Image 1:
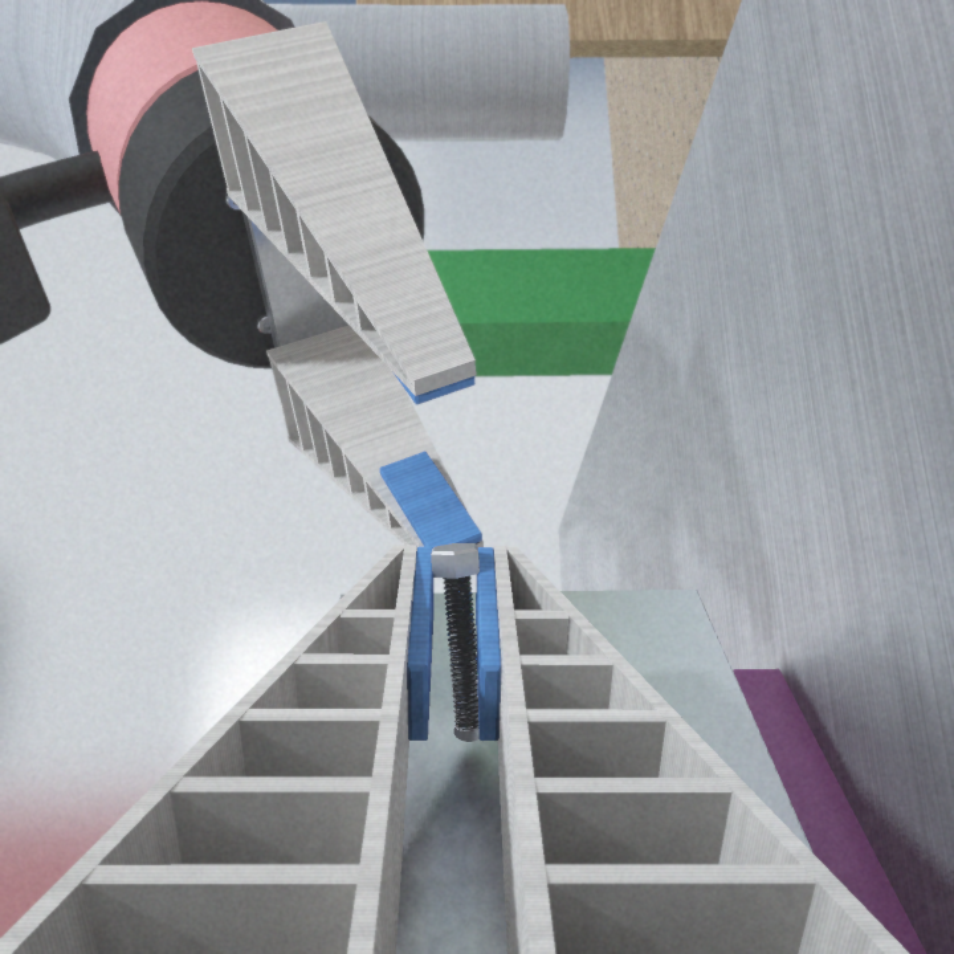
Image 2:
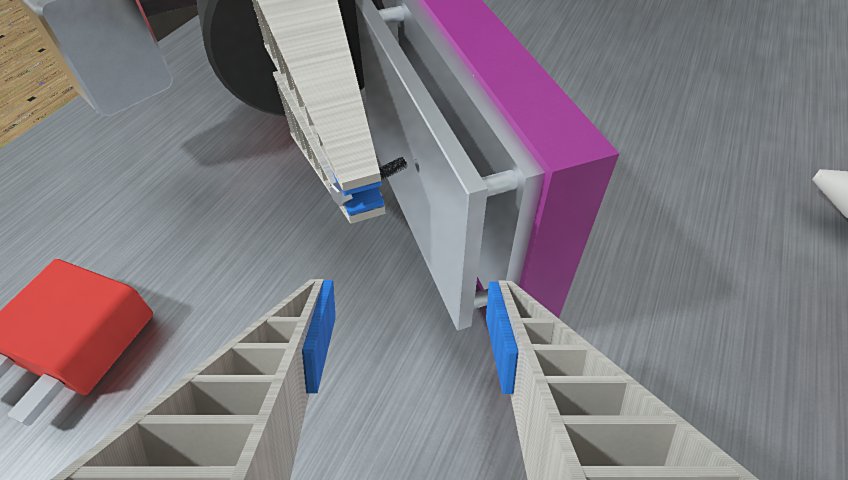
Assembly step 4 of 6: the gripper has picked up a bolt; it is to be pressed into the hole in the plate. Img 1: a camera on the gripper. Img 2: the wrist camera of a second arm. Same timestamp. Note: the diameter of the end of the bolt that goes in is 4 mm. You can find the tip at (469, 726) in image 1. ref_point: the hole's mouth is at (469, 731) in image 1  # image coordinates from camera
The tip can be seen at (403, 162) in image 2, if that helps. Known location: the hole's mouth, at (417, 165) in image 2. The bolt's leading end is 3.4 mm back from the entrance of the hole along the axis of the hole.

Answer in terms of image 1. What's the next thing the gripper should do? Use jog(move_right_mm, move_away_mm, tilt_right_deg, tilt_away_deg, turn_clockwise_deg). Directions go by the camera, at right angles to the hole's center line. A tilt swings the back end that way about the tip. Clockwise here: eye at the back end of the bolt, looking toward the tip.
jog(0.0, 2.8, 4, -19, 0)

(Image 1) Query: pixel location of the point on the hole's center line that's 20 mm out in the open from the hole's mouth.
(467, 612)

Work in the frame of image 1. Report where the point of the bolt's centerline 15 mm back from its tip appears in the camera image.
(460, 619)

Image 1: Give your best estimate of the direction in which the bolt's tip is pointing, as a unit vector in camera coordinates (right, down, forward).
[0.08, 0.99, 0.10]

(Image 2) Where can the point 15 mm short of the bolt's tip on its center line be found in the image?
(363, 182)

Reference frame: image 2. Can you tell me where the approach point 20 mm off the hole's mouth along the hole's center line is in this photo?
(354, 181)

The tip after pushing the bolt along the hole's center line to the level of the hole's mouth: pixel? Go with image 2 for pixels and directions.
(414, 159)

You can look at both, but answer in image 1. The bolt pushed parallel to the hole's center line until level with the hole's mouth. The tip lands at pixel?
(469, 745)
